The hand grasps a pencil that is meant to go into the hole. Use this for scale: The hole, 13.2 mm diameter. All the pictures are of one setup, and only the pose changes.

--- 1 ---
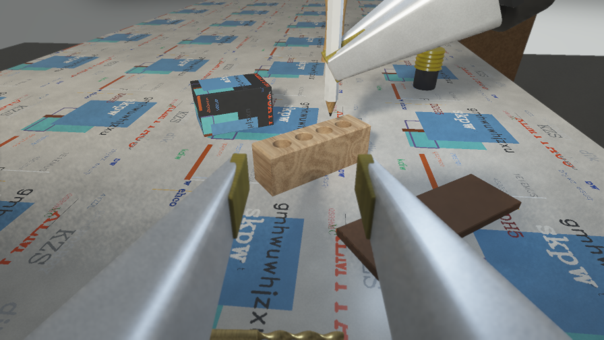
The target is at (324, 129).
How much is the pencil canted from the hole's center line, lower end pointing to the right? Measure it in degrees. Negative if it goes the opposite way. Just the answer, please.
0
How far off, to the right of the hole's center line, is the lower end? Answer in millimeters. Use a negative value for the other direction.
4.2
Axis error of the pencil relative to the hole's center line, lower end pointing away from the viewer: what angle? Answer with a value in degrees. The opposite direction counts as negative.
0
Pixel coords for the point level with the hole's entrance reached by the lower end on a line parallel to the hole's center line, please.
(329, 129)
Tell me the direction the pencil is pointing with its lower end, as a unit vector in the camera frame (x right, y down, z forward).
[0.00, 0.84, 0.54]

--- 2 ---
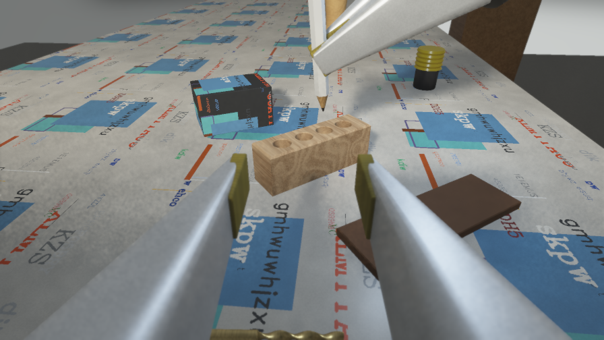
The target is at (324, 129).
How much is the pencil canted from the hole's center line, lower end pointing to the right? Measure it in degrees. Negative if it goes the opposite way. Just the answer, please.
5
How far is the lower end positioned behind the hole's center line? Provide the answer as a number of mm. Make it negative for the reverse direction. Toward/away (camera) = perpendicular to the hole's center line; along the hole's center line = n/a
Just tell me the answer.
-3.5
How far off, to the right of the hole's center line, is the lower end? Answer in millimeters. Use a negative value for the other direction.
-1.3
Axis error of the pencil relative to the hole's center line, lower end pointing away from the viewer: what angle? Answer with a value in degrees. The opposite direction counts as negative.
1
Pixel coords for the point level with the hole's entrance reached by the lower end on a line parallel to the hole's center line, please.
(322, 131)
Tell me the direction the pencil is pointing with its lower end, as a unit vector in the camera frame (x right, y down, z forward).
[0.09, 0.83, 0.55]

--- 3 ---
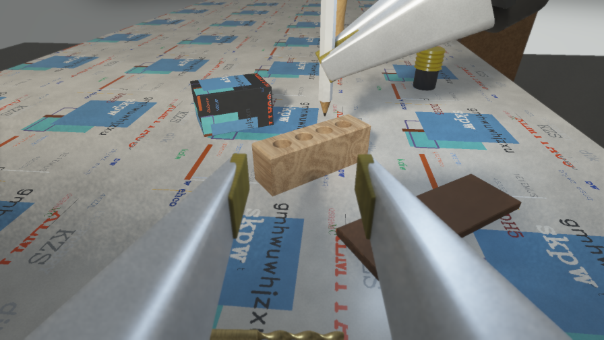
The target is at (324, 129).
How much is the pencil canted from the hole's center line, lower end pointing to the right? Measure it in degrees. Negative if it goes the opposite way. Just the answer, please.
0
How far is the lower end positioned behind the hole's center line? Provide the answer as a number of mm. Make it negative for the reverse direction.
0.0
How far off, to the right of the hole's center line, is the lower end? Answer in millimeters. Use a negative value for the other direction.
0.0
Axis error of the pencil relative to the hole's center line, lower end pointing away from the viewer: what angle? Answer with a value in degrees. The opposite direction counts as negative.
0
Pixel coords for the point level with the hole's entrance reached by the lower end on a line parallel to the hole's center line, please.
(324, 129)
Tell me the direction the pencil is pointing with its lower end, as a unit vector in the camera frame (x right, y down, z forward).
[0.00, 0.84, 0.54]

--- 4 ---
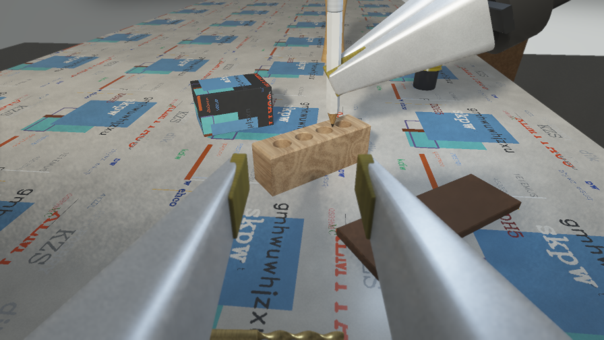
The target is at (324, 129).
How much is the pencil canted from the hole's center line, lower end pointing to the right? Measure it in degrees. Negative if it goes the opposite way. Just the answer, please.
2
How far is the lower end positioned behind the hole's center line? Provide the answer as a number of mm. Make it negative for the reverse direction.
5.5
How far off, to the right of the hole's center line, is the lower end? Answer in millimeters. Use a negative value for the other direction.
6.4
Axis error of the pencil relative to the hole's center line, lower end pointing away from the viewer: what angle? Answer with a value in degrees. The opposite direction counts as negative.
1
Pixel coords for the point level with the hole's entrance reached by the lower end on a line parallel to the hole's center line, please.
(332, 127)
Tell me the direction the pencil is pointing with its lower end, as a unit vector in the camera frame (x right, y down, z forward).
[0.03, 0.83, 0.56]

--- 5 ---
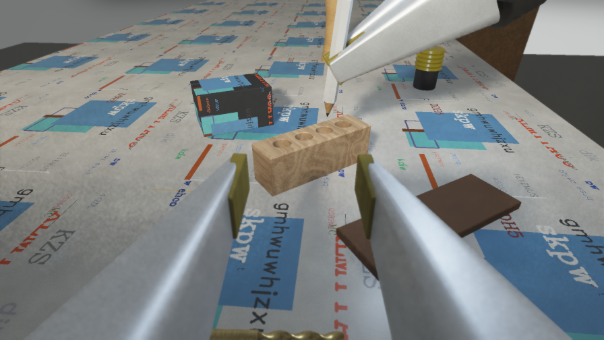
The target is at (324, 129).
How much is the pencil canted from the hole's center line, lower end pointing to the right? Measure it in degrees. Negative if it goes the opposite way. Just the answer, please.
-6
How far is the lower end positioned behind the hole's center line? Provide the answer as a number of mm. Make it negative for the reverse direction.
6.7
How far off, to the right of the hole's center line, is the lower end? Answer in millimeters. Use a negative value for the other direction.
2.0
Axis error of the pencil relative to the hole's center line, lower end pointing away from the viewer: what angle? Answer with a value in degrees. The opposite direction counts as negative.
3
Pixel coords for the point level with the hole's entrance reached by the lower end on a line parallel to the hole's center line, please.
(326, 126)
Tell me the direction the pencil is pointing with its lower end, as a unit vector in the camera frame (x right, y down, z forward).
[-0.10, 0.80, 0.59]

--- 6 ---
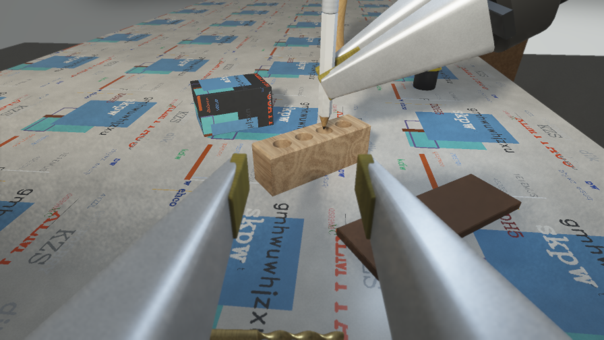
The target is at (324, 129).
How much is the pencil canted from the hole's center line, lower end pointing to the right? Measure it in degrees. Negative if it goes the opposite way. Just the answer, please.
-1
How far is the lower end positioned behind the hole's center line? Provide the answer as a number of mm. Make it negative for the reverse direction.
-2.1
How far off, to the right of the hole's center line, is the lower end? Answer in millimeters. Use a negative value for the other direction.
-0.3
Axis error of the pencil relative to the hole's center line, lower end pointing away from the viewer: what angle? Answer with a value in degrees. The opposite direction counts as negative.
5
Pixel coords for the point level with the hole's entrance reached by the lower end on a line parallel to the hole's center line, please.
(323, 131)
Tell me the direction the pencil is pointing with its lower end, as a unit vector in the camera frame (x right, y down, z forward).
[-0.01, 0.79, 0.61]

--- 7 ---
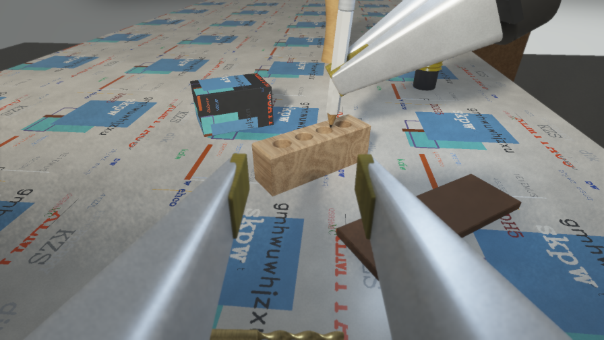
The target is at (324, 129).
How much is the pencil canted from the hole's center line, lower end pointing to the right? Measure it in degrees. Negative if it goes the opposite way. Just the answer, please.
-4
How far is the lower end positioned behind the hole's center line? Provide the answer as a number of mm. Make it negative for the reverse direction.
0.7
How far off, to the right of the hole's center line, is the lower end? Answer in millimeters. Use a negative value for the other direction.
4.8
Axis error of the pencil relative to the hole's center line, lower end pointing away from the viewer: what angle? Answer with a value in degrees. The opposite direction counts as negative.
1
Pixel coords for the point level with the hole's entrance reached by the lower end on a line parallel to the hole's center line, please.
(330, 129)
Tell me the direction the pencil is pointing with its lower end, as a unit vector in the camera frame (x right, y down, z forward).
[-0.07, 0.82, 0.56]
